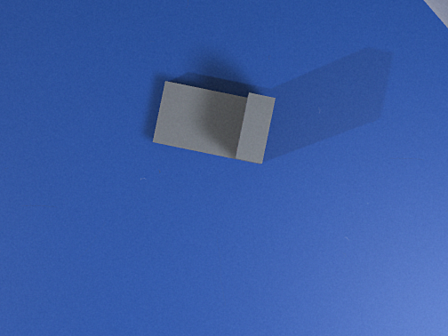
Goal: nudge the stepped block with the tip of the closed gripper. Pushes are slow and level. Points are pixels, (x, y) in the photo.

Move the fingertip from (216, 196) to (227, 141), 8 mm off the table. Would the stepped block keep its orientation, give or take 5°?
Yes

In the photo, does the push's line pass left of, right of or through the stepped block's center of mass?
Through it

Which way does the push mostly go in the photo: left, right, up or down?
up
